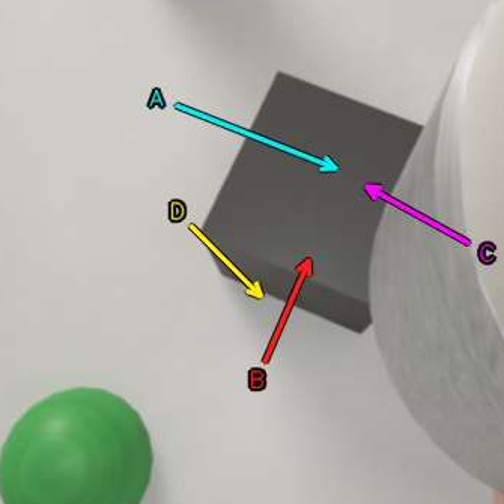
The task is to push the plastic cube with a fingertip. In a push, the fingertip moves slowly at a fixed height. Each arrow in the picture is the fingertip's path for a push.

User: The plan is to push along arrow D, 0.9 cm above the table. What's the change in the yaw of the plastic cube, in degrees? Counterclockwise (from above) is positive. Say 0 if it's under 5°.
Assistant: 35
